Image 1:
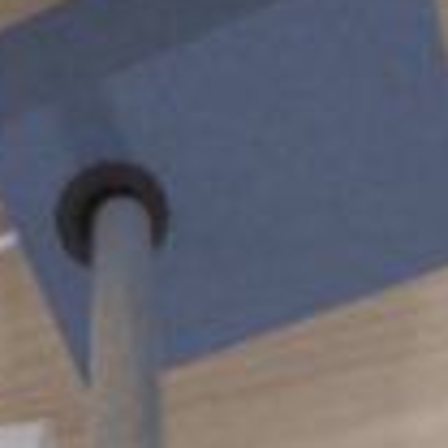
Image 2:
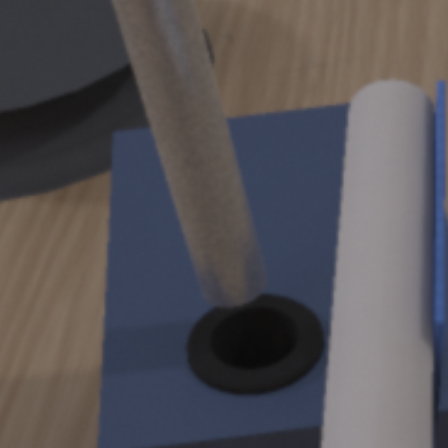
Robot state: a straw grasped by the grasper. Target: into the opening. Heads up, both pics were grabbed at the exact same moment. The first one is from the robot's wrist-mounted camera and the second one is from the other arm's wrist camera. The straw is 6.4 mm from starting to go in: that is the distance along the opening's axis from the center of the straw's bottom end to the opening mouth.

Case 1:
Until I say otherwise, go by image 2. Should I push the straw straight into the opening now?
No. Swing the straw's back end 6° to the right and 3° toward the viewer, pivoting on its tip. Shift the straw 1.3 mm to the right and 2.0 mm toward the viewer. Then slide it straight in.
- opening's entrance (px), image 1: (112, 220)
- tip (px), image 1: (121, 225)
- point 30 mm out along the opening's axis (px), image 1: (111, 321)
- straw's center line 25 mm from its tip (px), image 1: (123, 289)
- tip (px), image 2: (234, 284)
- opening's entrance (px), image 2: (254, 337)
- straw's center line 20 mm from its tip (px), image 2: (191, 134)
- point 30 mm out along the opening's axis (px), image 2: (220, 115)
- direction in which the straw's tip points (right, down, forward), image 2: [0.19, 0.79, 0.58]
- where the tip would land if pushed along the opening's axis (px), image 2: (241, 327)
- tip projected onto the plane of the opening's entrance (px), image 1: (121, 206)
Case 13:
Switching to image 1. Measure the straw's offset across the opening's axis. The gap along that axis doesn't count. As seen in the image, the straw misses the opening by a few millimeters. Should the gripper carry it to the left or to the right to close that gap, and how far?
To the left, 1.3 mm
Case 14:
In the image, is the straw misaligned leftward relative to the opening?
No
